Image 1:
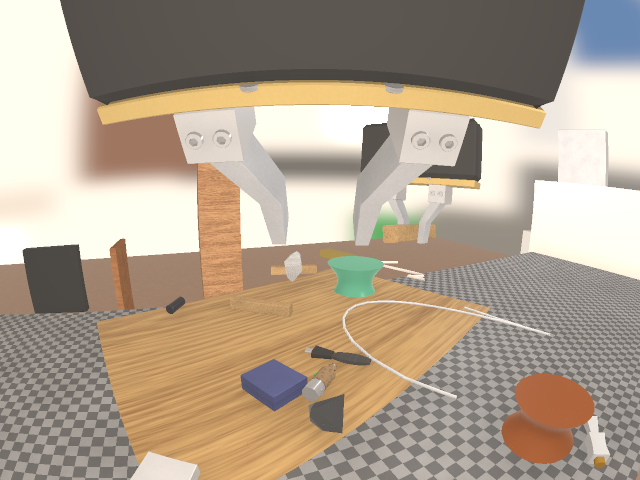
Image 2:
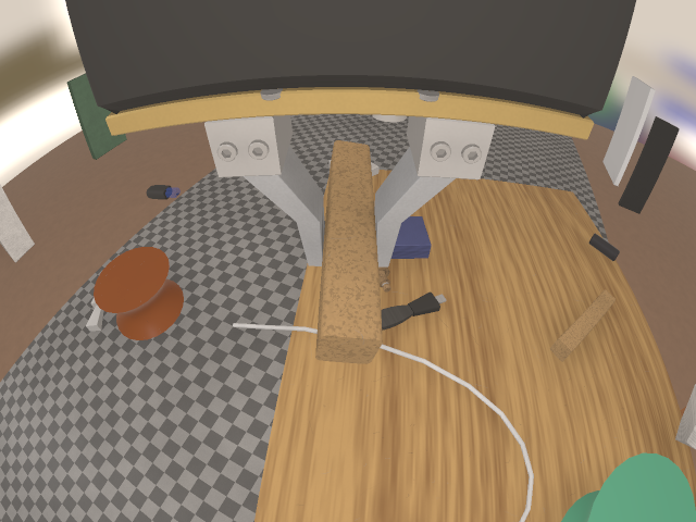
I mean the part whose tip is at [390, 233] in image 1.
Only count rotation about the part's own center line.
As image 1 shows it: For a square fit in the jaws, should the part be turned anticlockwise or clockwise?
Clockwise
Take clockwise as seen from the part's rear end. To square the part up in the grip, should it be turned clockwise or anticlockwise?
Anticlockwise
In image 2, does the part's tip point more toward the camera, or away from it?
Away
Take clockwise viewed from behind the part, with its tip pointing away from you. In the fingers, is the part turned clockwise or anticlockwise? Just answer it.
Clockwise
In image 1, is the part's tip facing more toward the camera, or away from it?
Toward
